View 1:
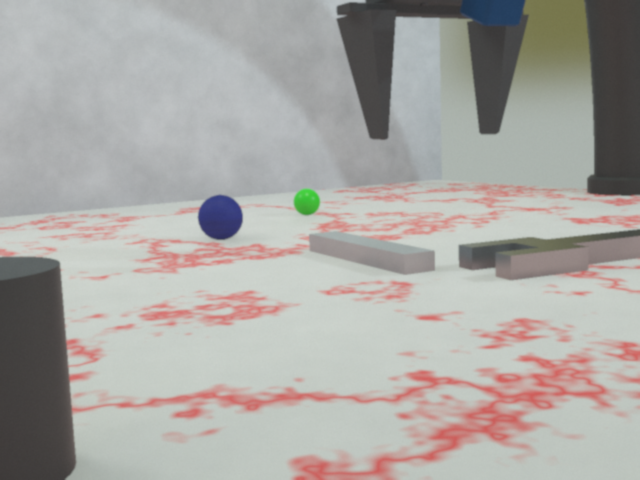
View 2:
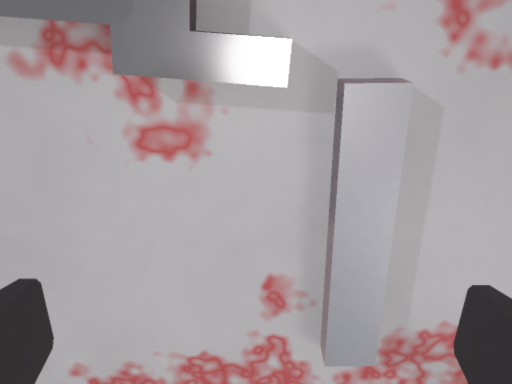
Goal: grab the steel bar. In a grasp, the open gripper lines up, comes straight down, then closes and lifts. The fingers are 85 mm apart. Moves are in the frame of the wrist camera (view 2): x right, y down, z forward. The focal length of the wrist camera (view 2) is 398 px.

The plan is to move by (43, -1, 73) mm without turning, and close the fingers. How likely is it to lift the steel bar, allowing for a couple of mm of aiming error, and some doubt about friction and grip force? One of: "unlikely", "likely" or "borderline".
borderline
